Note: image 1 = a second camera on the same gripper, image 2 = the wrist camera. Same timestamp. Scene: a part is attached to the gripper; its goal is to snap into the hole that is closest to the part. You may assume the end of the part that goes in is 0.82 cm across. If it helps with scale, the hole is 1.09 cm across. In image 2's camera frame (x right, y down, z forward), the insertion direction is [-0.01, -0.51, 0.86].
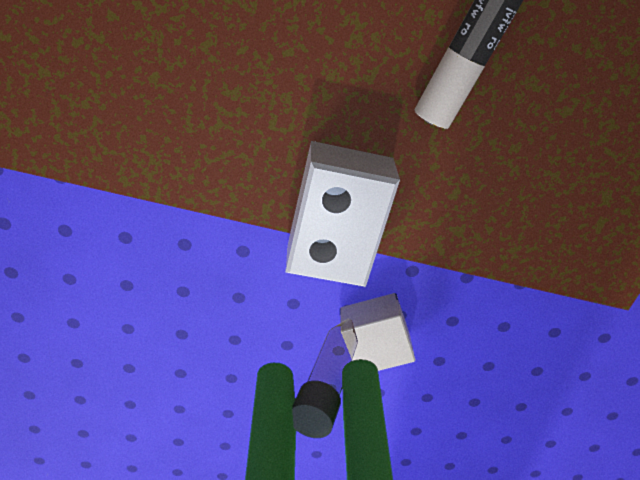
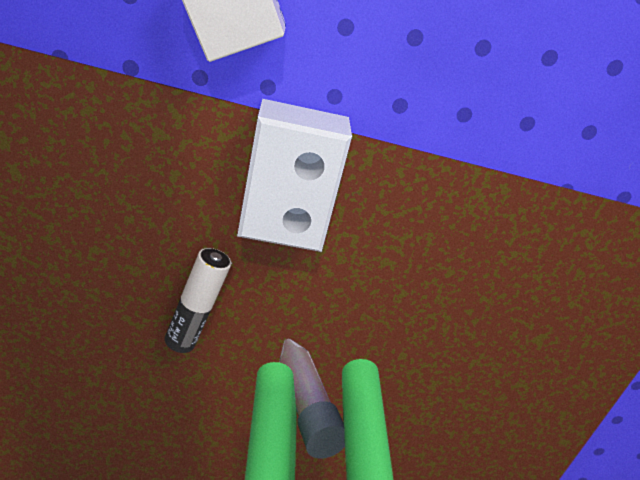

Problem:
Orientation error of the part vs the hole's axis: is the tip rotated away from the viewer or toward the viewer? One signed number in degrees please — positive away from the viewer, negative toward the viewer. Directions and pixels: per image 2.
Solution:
1

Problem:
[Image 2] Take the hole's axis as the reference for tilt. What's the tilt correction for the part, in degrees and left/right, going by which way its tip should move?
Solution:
17° right

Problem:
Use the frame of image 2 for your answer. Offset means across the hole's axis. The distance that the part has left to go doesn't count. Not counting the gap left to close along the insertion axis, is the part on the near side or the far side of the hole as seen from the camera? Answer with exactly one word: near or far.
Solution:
near

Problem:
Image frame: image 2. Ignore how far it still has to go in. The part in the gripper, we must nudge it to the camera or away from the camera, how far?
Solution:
Away from the camera, 1 mm.
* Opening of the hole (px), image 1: (336, 200)
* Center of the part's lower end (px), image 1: (349, 321)
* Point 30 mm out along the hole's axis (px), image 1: (339, 242)
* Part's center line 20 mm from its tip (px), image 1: (329, 373)
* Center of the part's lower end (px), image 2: (287, 341)
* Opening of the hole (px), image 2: (296, 220)
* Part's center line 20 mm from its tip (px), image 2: (308, 393)
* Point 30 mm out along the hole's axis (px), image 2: (294, 264)
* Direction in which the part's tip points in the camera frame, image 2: [-0.30, -0.48, 0.82]
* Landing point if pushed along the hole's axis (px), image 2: (294, 218)
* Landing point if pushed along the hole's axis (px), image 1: (338, 202)
